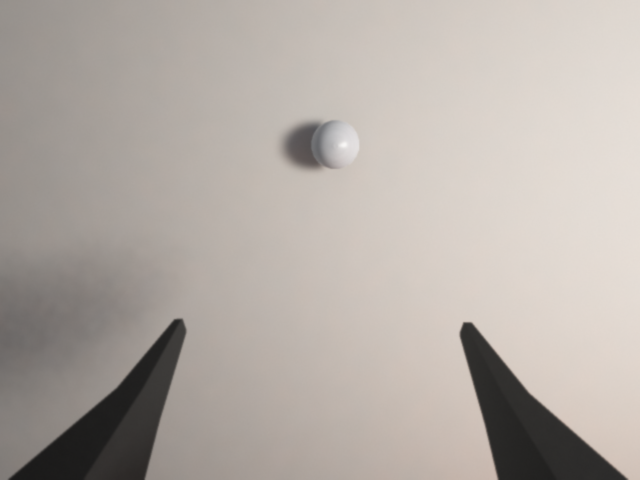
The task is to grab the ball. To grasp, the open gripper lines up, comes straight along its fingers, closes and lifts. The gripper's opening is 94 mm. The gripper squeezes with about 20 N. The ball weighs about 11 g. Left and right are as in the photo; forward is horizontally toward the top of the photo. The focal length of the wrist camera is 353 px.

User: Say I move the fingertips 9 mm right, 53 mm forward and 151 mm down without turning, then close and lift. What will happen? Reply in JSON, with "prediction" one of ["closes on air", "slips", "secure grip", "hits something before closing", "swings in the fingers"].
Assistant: {"prediction": "secure grip"}

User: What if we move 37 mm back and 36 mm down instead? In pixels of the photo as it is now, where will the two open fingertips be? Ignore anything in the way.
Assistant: [222, 353] and [423, 356]

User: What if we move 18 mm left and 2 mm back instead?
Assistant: [134, 329] and [408, 332]

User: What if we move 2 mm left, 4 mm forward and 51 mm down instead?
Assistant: [220, 262] and [418, 264]

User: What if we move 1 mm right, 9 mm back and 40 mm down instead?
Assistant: [221, 295] and [427, 298]

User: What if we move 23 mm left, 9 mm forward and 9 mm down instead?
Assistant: [128, 287] and [390, 290]

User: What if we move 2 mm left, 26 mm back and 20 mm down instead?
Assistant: [205, 355] and [431, 358]

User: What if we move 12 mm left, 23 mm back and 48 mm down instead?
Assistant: [201, 314] and [393, 316]

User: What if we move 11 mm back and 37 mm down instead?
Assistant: [218, 303] and [427, 305]
